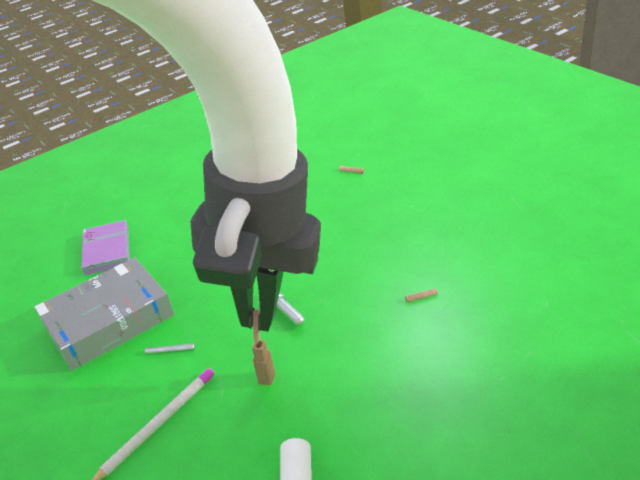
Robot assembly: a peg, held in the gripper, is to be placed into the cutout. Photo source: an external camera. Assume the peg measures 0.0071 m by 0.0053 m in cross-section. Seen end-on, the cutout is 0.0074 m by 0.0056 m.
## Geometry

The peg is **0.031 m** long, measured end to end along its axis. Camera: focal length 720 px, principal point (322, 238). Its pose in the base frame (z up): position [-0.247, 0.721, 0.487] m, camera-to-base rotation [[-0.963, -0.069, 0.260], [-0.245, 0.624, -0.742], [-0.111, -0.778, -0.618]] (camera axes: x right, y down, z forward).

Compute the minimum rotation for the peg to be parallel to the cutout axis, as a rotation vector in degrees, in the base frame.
[-3, 9, 0]
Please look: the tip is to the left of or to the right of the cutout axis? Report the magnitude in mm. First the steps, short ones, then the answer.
Tip at (256, 338), cutout at (258, 344)
Gap along the axis ≈ 8.2 mm
Pushed straight in, it lands at (258, 345)
Its miss has a component of 0.6 px to the left
Scale that way ≈ 1.18 px/mm
Offset = 0.6 / 1.18 = 0.5 mm
So: 0.5 mm left
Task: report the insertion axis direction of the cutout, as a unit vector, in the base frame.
[0.00, 0.00, -1.00]
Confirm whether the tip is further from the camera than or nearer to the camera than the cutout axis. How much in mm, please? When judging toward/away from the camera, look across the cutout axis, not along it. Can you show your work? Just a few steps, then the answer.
Tip at (256, 338), cutout at (258, 344)
Gap along the axis ≈ 8.2 mm
Pushed straight in, it lands at (258, 345)
Its miss has a component of 1.0 px nearer to the camera
Scale that way ≈ 0.84 px/mm
Offset = 1.0 / 0.84 = 1.2 mm
So: 1.2 mm nearer
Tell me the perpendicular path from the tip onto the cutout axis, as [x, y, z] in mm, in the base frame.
[0.1, -1.2, 0.0]
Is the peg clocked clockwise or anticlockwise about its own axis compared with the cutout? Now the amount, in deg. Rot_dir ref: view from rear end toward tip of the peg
Hard to tell from this view: probably between 9° clockwise and 31° anticlockwise. I'd look again from closer, or from another side.
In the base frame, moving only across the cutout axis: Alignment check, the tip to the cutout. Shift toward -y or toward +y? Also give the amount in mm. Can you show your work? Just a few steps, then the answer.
Move to the right ≈ 0.5 mm, along [-0.88, -0.47, 0.00]
Move further from the camera ≈ 1.1 mm, along [0.47, -0.88, 0.00]
y: 0.5 × -0.47 + 1.1 × -0.88 = -1.2 mm
So: 1.2 mm -y
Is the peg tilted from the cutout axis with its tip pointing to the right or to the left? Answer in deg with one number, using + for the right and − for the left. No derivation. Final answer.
-9
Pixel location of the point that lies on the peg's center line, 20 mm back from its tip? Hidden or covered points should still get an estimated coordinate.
(256, 322)
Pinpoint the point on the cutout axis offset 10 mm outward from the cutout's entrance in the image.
(256, 336)
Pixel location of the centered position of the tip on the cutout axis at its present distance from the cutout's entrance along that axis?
(257, 337)
